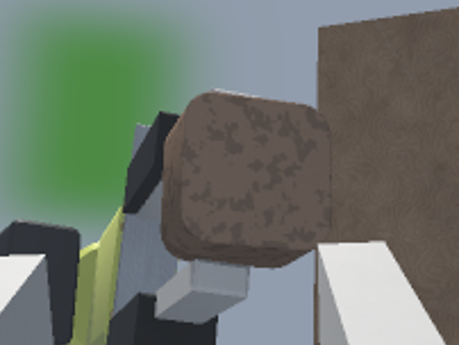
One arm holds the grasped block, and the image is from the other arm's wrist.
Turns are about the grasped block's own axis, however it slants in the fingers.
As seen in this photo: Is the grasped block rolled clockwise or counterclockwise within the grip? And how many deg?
4° counterclockwise
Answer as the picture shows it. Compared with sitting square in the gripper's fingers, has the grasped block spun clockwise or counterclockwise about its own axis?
counterclockwise
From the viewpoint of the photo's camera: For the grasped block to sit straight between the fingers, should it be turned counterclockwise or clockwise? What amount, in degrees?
4° clockwise
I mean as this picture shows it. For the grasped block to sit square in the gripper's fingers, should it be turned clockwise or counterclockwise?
clockwise
